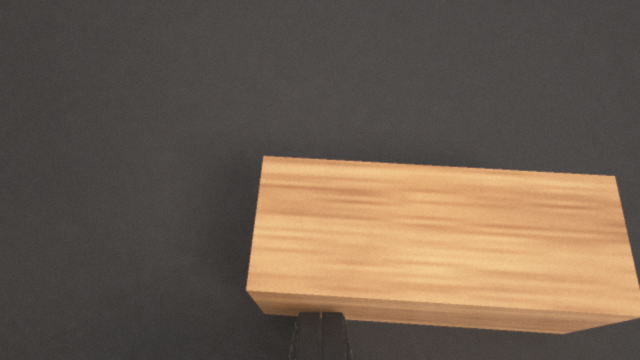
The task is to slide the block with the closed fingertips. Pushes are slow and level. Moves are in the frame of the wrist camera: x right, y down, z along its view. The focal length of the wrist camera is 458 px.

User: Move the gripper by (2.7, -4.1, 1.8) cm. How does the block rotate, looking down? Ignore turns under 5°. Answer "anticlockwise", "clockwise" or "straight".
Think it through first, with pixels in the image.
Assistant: The push goes from (320, 334) to (395, 205).
In the image, it goes mostly up.
The center of mass is at (423, 251).
The push's line passes left of the center of mass.
Pushing up, left of the center of mass, turns it clockwise.
Answer: clockwise
